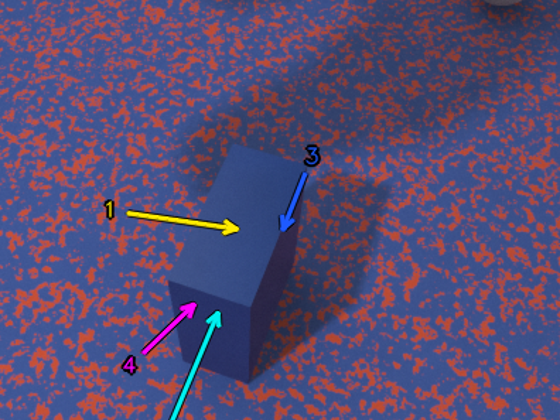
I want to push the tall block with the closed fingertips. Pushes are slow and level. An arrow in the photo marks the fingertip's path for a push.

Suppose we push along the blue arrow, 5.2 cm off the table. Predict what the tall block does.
It slides, and turns clockwise by about 15° (seen from above).
